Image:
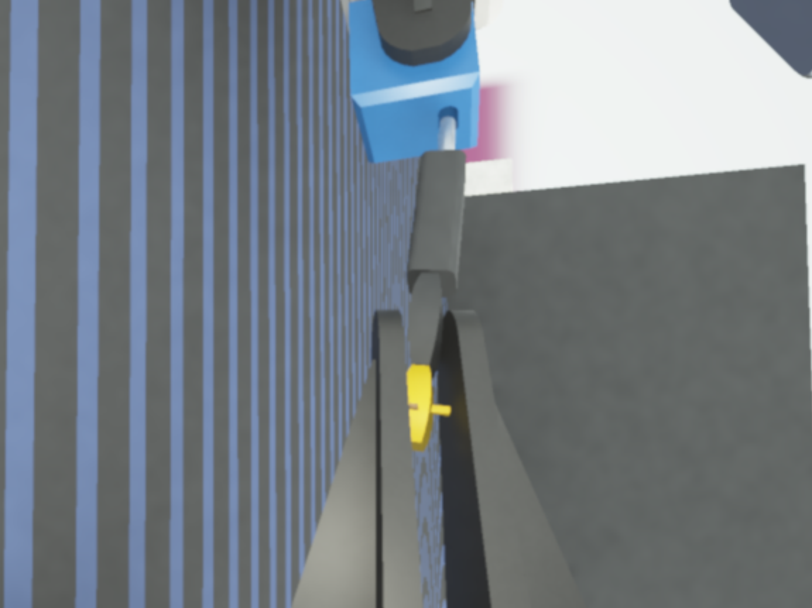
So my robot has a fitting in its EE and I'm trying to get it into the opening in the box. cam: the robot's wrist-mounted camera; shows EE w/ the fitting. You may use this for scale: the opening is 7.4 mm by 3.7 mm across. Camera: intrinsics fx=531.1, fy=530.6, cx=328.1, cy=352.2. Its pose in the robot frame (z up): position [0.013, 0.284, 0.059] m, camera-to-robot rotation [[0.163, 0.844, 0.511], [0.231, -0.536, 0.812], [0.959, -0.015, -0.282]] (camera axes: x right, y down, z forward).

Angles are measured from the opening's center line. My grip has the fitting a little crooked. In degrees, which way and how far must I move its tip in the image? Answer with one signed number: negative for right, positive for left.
8°
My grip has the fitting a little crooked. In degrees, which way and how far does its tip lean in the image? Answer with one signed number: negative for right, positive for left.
-8°
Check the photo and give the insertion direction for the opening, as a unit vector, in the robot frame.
[-0.66, 0.75, -0.07]
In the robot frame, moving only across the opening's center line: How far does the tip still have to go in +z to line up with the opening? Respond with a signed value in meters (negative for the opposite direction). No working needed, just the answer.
0.000
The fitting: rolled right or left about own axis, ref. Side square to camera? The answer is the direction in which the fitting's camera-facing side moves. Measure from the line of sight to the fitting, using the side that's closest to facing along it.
Left
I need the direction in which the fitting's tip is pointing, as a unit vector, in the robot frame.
[-0.56, 0.82, 0.07]
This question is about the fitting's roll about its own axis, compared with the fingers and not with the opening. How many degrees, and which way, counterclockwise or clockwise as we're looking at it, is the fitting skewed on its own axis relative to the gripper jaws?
13 degrees counterclockwise
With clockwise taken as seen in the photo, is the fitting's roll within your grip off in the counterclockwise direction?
Yes
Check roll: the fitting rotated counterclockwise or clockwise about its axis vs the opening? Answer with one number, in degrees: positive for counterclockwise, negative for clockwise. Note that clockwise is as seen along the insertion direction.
0
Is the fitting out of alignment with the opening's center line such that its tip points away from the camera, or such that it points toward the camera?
Away
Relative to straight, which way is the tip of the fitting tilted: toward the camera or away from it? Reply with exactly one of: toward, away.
away
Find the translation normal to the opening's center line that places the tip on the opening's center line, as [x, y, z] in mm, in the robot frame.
[0.1, 0.1, 0.2]
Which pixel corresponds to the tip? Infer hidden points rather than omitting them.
(448, 129)
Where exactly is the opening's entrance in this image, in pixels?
(448, 120)
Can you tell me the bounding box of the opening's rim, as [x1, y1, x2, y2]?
[437, 106, 458, 133]
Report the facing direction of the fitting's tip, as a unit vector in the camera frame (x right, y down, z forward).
[0.16, -0.92, 0.36]
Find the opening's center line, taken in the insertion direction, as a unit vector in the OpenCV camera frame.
[-0.01, -0.96, 0.29]
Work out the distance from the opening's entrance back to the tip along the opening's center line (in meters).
0.002 m
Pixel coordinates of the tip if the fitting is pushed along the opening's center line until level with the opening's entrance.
(447, 120)
